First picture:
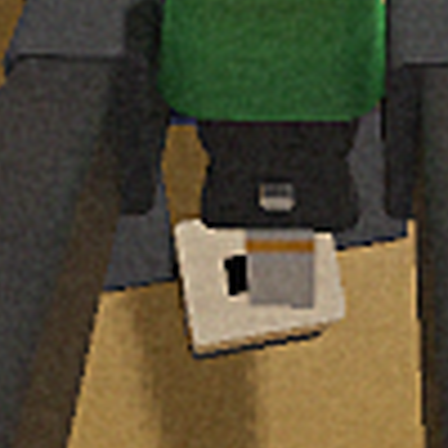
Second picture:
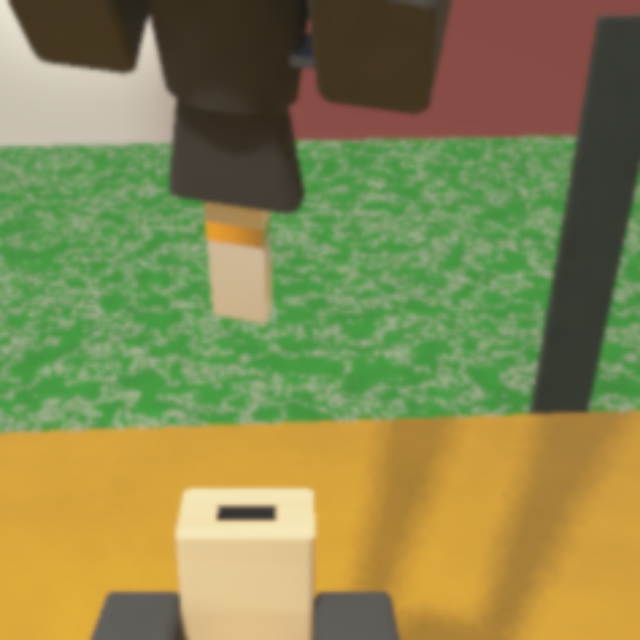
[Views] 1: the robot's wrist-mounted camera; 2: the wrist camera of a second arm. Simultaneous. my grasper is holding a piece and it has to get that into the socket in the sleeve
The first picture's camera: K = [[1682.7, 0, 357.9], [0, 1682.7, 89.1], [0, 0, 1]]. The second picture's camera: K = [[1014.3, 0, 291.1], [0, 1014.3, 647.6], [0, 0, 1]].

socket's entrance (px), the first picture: (260, 270)
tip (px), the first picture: (282, 295)
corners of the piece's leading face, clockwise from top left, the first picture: (250, 281), (316, 282), (315, 309), (249, 307)
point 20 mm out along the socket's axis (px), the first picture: (270, 250)
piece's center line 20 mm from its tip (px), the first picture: (278, 187)
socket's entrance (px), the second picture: (246, 513)
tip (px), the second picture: (242, 311)
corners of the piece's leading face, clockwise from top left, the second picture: (220, 298), (271, 307), (265, 324), (213, 315)
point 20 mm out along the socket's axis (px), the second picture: (242, 366)
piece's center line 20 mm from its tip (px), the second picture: (235, 163)
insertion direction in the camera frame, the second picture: [0.00, 0.82, 0.58]
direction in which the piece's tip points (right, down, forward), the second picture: [0.00, 0.50, 0.86]
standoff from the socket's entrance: 25 mm
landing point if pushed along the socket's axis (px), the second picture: (247, 495)
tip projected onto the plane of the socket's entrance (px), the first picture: (269, 314)
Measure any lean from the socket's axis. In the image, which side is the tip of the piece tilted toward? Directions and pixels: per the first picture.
Right
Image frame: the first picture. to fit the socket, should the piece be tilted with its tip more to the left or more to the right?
left
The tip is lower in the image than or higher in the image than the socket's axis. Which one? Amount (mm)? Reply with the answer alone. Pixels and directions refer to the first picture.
5 mm lower
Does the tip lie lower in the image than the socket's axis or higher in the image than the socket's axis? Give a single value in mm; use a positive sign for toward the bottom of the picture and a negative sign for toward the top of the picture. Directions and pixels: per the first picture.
5
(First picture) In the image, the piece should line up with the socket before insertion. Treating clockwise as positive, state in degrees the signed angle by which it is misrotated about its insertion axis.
+13.2°
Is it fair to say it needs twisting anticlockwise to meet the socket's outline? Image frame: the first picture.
Yes
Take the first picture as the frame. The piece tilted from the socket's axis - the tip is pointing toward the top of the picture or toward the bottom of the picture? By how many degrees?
24.2 deg down
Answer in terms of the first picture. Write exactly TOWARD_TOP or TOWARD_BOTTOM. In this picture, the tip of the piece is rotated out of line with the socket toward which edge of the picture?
TOWARD_BOTTOM
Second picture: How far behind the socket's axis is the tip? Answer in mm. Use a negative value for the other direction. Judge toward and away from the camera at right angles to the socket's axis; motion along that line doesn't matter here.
5
